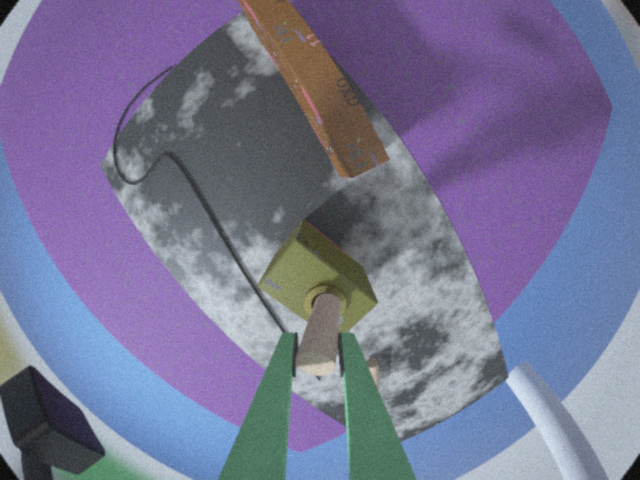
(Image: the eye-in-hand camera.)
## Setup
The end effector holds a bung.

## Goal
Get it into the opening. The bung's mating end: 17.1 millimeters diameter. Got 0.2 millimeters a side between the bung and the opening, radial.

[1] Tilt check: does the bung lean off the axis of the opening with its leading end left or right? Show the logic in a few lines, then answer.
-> Leading end at (328, 303)
30 mm back along its center line: (319, 341)
If it were straight, that would be at (329, 334)
The difference has a component of 9.9 px left
At about 2.09 px/mm, that's 9.9 / 2.09 = 4.7 mm
Its back end leans asin(4.7 / 30) = 9° that way, so its leading end points right
Answer: Right
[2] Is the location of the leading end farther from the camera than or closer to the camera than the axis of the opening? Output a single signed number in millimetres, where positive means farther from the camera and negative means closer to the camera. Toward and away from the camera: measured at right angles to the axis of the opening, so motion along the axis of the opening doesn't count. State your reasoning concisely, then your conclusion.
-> Leading end at (328, 303), opening at (325, 304)
Gap along the axis ≈ 5.9 mm
Pushed straight in, it lands at (327, 298)
Its miss has a component of 6.5 px closer to the camera
Scale that way ≈ 1.41 px/mm
Offset = 6.5 / 1.41 = 4.6 mm
Answer: -4.6
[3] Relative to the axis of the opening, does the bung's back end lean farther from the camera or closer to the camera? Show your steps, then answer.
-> Leading end at (328, 303)
30 mm back along its center line: (319, 341)
If it were straight, that would be at (329, 334)
The difference has a component of 7.8 px farther from the camera
At about 1.58 px/mm, that's 7.8 / 1.58 = 4.9 mm
Its back end leans asin(4.9 / 30) = 9° that way, so its leading end points closer to the camera
Answer: Farther
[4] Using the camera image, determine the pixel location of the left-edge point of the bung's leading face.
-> (315, 302)
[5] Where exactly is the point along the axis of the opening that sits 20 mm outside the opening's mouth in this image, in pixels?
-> (325, 323)
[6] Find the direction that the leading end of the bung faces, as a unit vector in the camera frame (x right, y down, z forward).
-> [0.16, -0.42, 0.89]
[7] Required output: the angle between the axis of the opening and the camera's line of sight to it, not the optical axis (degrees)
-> 31°
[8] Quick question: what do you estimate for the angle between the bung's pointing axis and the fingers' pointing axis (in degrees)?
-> 10°
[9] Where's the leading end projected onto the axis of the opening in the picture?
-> (325, 309)
